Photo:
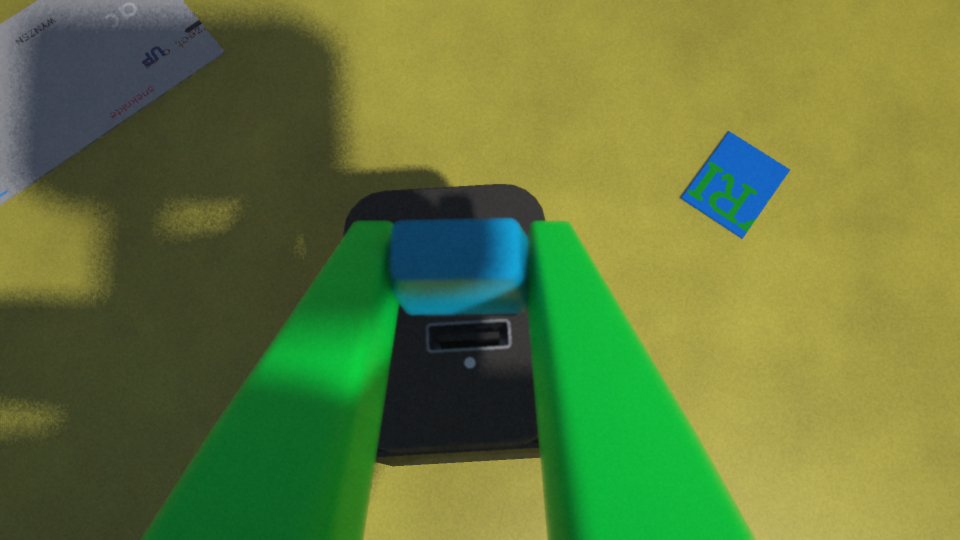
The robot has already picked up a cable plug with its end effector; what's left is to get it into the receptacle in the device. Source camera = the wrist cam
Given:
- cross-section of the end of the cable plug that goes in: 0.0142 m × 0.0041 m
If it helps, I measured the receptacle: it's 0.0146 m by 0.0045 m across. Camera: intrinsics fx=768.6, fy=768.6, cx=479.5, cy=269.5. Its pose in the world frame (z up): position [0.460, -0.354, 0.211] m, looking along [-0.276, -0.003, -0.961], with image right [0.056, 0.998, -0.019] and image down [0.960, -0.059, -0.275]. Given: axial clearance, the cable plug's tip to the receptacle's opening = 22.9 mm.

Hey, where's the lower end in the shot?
[471, 303]
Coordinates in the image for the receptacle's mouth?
[468, 335]
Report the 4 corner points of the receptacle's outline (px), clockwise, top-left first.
[428, 326], [507, 321], [508, 345], [429, 350]
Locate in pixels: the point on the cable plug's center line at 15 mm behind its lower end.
[463, 278]
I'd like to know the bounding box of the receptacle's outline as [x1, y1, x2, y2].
[428, 321, 508, 350]
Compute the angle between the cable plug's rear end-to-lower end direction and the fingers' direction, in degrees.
48
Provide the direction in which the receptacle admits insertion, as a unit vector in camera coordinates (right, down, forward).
[0.02, 0.28, 0.96]
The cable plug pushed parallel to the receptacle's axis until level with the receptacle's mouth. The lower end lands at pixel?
[474, 332]
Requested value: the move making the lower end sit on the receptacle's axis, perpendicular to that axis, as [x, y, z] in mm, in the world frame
[0.5, -1.2, 0.0]
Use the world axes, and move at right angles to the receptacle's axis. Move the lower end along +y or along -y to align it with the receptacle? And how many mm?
1.2 mm -y
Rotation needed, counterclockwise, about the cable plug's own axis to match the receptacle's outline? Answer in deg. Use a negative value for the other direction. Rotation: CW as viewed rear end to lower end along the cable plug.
3
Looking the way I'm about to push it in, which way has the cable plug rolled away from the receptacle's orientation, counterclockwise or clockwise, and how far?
Clockwise, 3°.
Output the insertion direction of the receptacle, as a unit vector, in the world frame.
[0.00, 0.00, -1.00]
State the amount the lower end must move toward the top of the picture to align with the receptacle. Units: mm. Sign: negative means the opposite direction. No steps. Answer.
-0.5
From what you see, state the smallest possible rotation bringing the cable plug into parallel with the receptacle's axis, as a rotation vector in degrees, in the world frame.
[-2, 0, 0]
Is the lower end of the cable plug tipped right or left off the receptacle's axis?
right
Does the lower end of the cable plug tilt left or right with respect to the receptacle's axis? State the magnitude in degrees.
2 degrees right
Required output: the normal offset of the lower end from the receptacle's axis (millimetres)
1.3
